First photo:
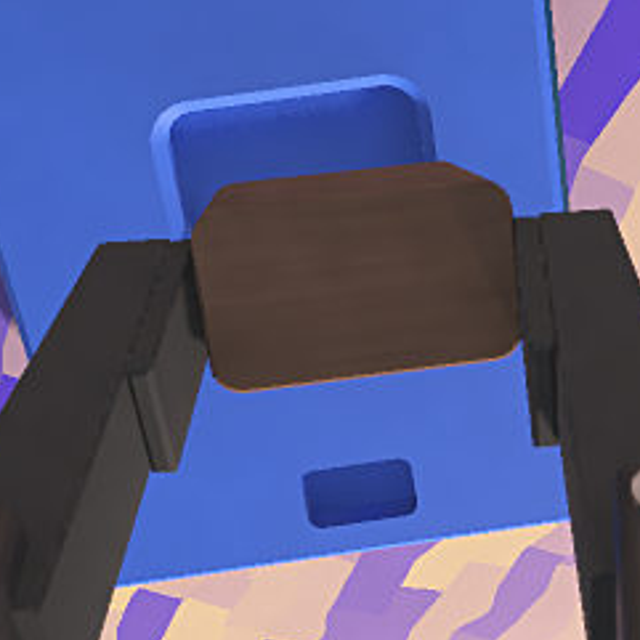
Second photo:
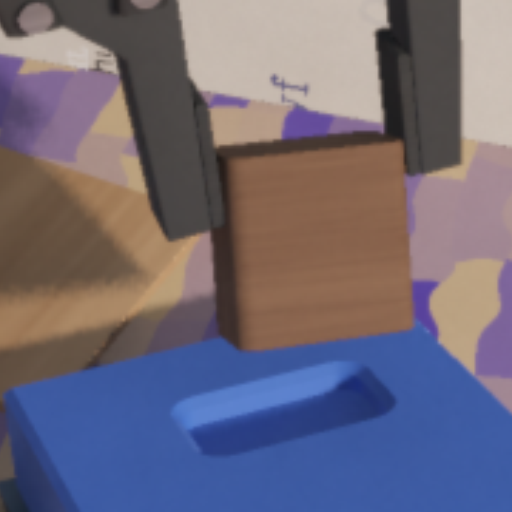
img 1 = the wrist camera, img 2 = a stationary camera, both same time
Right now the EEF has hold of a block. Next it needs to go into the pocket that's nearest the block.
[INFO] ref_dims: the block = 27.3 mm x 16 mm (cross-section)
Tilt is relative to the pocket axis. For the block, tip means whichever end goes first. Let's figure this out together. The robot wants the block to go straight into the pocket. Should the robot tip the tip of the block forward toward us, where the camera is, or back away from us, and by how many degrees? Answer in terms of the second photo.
Back away from us, 13 degrees.

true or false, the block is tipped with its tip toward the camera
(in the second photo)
true

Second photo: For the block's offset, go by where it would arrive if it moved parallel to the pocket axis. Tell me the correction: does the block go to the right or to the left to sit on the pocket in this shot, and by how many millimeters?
To the left, 6 millimeters

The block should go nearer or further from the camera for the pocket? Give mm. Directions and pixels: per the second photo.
Further, 3 mm.

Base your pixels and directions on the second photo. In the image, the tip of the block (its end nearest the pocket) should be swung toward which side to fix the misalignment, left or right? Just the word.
right

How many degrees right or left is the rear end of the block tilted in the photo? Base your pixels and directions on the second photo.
2° right.
